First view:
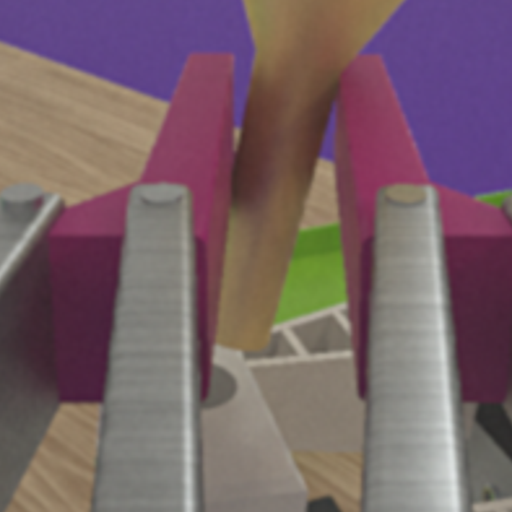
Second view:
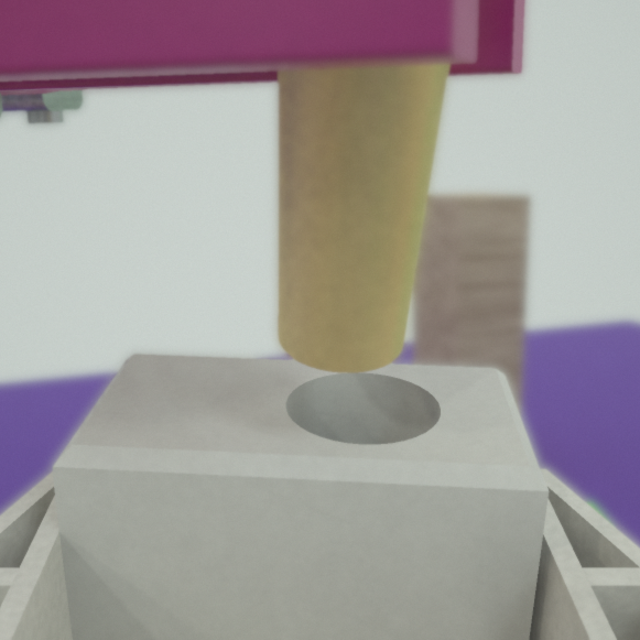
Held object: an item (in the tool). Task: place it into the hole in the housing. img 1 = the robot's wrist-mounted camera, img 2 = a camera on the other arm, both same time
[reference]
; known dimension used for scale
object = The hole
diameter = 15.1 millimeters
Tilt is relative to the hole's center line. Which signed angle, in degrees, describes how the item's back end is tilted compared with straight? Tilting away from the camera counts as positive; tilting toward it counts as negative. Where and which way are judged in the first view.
+5°
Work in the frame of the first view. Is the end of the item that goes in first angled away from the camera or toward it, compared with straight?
toward
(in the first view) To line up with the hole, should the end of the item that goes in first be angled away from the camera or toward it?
away
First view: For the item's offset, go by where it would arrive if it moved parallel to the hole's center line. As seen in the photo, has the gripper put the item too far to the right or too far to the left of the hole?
It has put it too far to the right.
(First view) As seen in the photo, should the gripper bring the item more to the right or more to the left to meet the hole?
It should bring it more to the left.
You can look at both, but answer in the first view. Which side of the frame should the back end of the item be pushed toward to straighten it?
Left
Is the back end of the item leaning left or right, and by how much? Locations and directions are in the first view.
Right, 7°
